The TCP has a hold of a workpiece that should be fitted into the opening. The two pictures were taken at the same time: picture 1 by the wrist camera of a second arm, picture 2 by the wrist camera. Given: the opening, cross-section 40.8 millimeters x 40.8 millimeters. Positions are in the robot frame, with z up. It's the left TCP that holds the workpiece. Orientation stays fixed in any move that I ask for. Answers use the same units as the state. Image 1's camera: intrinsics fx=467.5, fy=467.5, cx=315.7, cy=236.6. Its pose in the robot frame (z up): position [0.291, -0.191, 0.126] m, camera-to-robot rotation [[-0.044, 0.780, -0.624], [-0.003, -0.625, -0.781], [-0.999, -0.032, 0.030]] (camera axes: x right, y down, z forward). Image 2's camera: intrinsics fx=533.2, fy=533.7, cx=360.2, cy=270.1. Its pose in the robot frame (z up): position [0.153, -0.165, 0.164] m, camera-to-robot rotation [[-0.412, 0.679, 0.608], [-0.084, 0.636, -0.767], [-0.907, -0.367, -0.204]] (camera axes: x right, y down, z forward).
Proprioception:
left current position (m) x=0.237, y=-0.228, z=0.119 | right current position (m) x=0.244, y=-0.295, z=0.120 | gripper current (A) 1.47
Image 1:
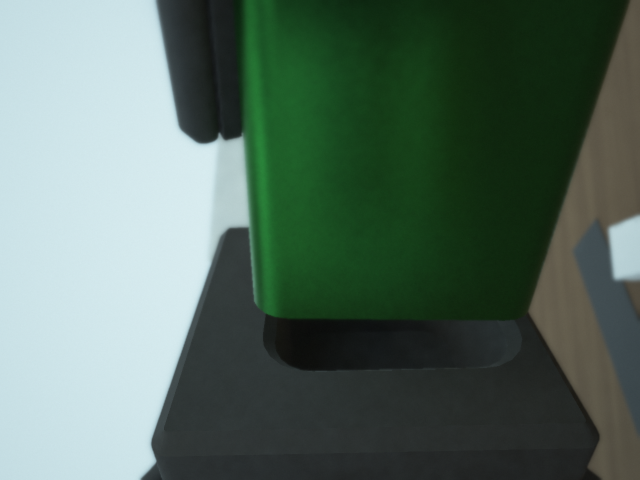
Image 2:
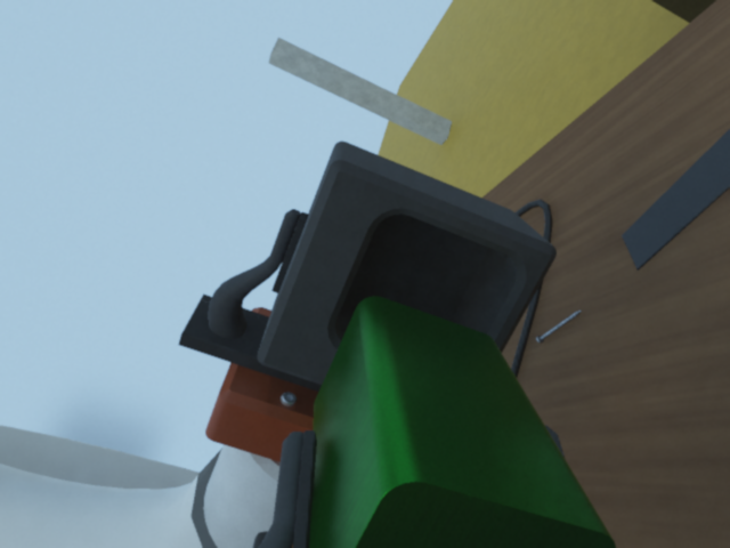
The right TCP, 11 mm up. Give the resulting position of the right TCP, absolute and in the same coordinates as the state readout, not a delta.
x=0.244, y=-0.295, z=0.131
